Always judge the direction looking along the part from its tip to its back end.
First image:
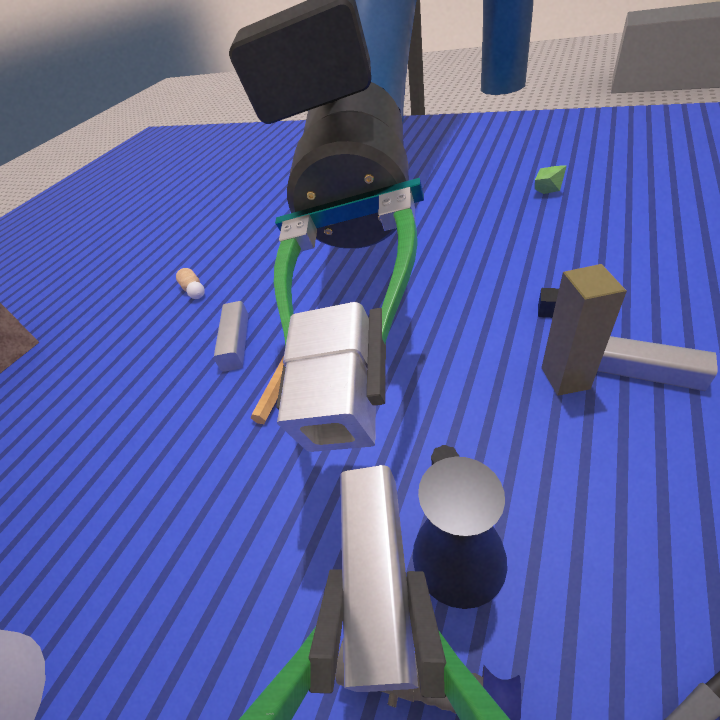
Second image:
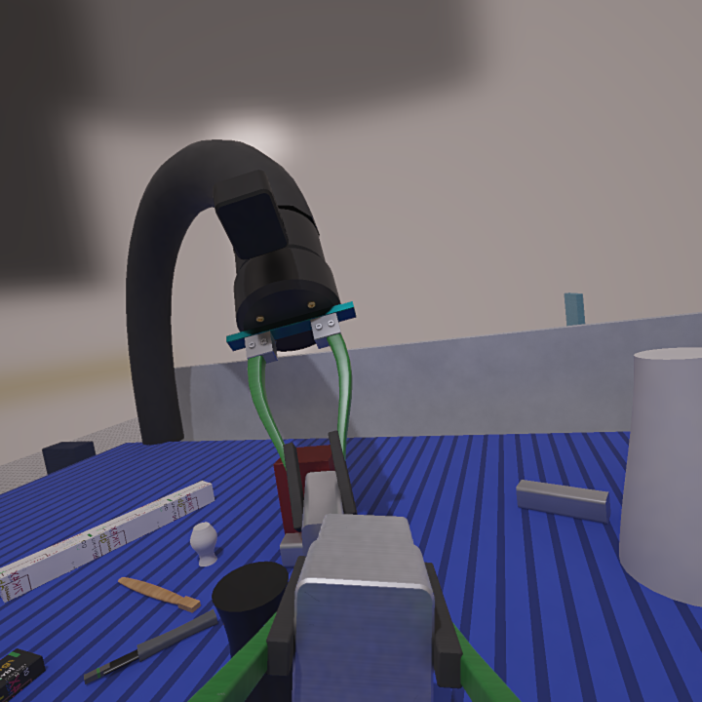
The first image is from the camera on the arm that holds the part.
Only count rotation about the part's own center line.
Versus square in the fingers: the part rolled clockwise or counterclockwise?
clockwise
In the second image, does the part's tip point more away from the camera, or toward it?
toward
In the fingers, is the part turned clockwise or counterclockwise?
clockwise
